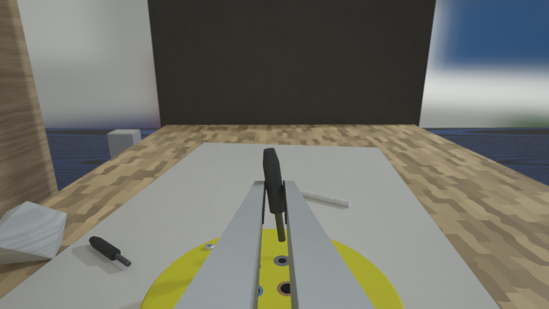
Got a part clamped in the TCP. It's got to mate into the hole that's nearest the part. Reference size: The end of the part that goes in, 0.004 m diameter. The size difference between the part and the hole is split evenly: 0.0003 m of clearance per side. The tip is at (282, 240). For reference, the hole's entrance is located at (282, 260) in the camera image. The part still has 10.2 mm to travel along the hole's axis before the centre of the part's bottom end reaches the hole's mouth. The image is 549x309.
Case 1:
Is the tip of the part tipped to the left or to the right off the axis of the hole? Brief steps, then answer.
Tip at (282, 240)
50 mm back along its center line: (269, 150)
If it were straight, that would be at (282, 149)
The difference has a component of 13.8 px to the left
At about 2.08 px/mm, that's 13.8 / 2.08 = 6.6 mm
Its rear end leans asin(6.6 / 50) = 8° that way, so its tip points to the right
=> right

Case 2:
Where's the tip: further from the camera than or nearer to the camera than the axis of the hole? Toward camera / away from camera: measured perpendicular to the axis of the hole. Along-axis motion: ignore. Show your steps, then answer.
Tip at (282, 240), hole at (282, 260)
Gap along the axis ≈ 10.2 mm
Pushed straight in, it lands at (282, 257)
Its miss has a component of 3.2 px further from the camera
Scale that way ≈ 1.14 px/mm
Offset = 3.2 / 1.14 = 2.8 mm
=> further
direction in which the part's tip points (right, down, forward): [0.13, 0.95, 0.29]
